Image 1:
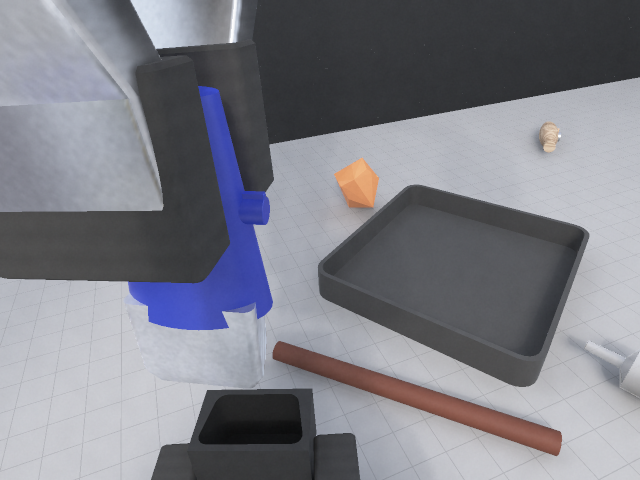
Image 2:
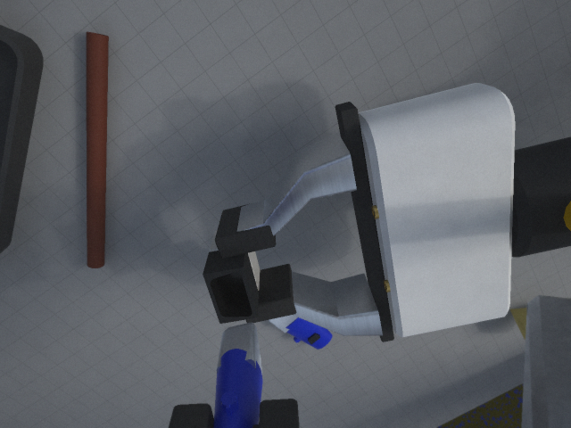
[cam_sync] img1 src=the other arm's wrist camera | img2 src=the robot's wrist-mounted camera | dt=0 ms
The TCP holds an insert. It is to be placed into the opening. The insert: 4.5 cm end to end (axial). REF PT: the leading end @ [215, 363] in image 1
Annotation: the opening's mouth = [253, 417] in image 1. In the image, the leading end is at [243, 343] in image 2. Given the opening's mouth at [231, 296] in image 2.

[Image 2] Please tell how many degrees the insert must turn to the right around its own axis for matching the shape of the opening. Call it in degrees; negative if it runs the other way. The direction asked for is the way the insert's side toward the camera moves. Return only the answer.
-6
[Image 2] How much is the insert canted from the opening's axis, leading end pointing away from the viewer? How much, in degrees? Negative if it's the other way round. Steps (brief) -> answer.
Leading end at [243, 343]
20 mm back along its center line: [238, 396]
If it were straight, that would be at [237, 398]
The difference has a component of 2.0 px toward the viewer
At about 2.45 px/mm, that's 2.0 / 2.45 = 0.8 mm
Its rear end leans asin(0.8 / 20) = 2° that way, so its leading end points away from the viewer
So: 2
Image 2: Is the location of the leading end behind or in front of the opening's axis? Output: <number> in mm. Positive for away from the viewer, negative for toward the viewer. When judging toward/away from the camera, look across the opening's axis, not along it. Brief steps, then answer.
Image 2: leading end at [243, 343], opening at [231, 296]
Image 1: leading end at [215, 363], opening at [253, 417]
Let g be the gap along the axis, d the offset away from image 2's camera, and s the offset to the right in image 2
s ≈ 6.0 mm
In image 2 it looks 14.3 mm out along the axis: 0.64 g + 0.77 d - 0.03 s = 14.3
In image 1 it looks -4.6 mm across the axis (right is positive): -0.78 d - 0.62 s = -4.6
Solving: g = 21.3 mm, d = 1.1 mm
So: 1.1
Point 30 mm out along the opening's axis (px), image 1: [230, 304]
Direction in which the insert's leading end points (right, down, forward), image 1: [0.02, 0.86, 0.51]
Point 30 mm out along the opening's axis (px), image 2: [221, 360]
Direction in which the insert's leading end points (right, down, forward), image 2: [-0.04, -0.41, 0.91]
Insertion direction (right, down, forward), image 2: [-0.03, -0.45, 0.89]
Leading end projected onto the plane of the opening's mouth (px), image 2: [246, 300]
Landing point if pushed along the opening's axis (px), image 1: [234, 441]
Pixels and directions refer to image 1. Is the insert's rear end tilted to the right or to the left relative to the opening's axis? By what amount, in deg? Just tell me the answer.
2° right
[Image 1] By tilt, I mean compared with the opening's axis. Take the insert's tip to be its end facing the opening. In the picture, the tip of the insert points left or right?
left
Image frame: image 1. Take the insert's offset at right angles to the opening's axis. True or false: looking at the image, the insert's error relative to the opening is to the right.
False
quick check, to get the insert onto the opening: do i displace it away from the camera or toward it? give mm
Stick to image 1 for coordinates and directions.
away from the camera, 3.9 mm
